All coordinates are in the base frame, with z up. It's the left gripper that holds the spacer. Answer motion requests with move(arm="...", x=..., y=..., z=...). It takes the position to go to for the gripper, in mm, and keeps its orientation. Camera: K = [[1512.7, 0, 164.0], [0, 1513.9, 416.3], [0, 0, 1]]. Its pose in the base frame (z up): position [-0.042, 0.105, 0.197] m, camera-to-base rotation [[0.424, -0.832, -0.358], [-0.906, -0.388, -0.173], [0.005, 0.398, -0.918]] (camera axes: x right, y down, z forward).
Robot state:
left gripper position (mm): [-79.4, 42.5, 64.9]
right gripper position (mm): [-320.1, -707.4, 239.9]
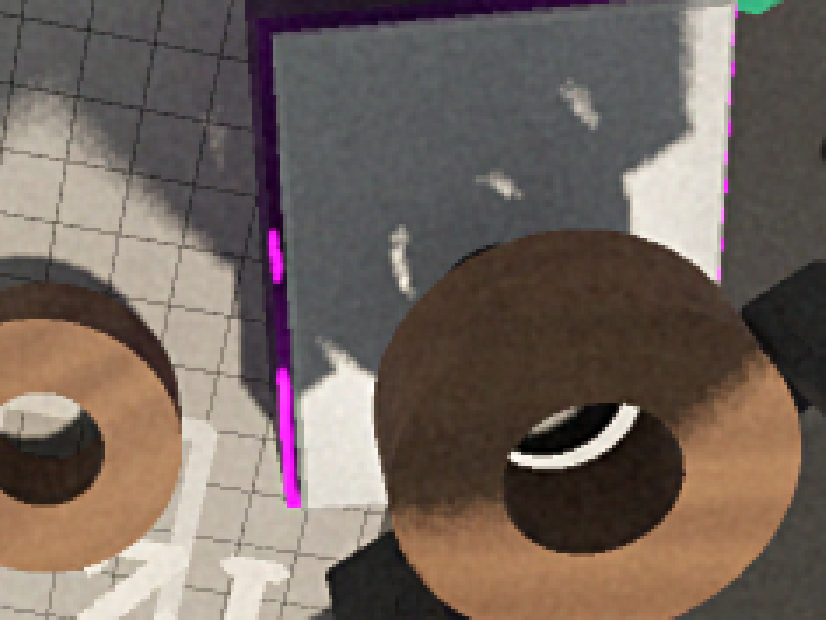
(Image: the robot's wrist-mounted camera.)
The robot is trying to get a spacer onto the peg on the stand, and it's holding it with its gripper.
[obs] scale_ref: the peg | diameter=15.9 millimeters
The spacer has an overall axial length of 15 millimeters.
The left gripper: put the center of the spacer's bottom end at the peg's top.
move(arm="left", x=-79.5, y=42.4, z=61.2)
